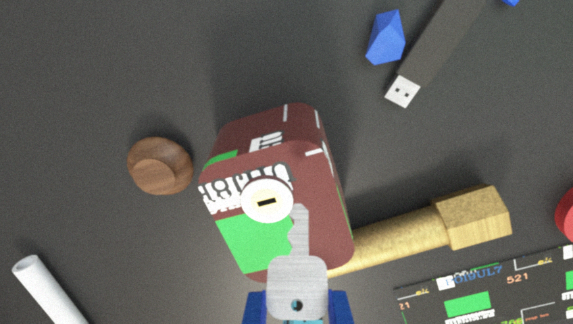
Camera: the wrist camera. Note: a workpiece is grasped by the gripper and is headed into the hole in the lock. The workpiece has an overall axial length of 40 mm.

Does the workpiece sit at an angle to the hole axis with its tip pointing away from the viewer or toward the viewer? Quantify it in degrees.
toward, 30 deg
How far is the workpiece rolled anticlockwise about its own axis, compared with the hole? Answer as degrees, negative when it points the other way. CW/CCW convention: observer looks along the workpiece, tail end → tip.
-16
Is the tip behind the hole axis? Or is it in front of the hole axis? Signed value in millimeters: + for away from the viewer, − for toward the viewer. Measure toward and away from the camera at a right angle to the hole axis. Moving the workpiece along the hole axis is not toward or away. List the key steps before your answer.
Tip at (298, 204), hole at (266, 202)
Gap along the axis ≈ 8.9 mm
Pushed straight in, it lands at (297, 191)
Its miss has a component of 11.9 px toward the viewer
Scale that way ≈ 2.02 px/mm
Offset = 11.9 / 2.02 = 5.9 mm
So: -5.9
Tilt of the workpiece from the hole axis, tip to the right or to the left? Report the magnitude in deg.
left, 1 deg
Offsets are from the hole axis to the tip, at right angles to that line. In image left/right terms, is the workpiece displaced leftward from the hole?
No
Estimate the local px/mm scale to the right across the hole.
2.4
